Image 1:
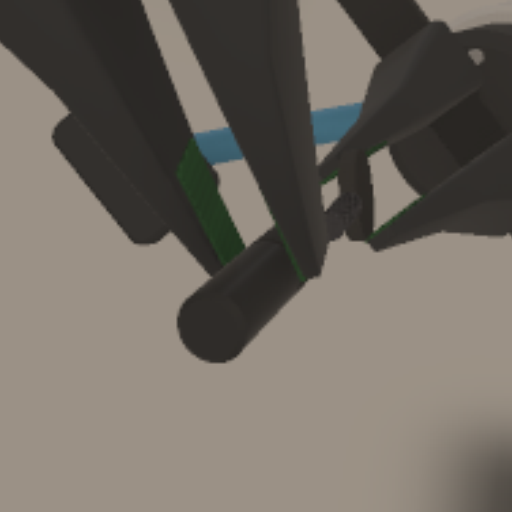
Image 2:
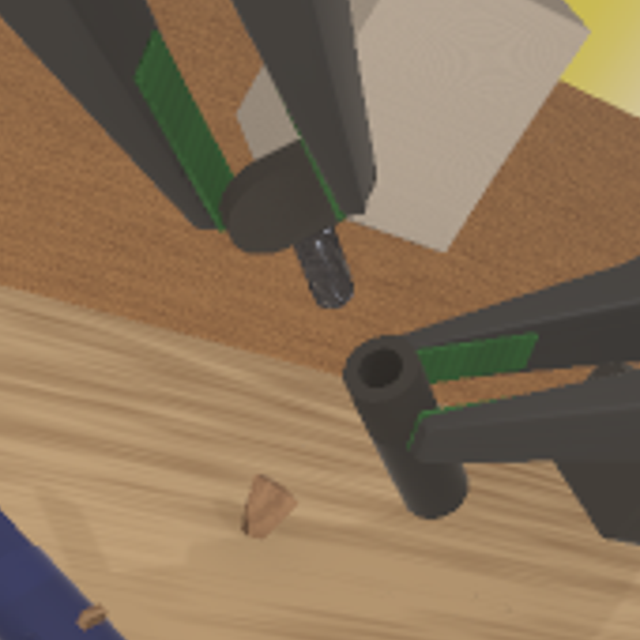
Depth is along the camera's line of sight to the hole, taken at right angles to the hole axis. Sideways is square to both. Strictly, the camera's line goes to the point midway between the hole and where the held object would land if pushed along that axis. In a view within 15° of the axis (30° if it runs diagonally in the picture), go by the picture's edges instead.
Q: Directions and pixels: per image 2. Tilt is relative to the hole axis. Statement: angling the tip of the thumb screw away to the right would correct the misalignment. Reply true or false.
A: true

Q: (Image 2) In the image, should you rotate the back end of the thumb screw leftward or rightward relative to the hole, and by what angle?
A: Leftward, 2°

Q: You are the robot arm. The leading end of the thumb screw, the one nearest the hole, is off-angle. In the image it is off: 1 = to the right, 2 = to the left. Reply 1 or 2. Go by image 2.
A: 2

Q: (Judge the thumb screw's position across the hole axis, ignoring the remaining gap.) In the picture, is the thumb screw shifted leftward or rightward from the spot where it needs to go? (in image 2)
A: It's shifted leftward.

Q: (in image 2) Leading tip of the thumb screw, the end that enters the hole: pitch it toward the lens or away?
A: Toward the lens

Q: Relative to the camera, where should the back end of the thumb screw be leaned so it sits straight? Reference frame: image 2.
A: Away from the camera
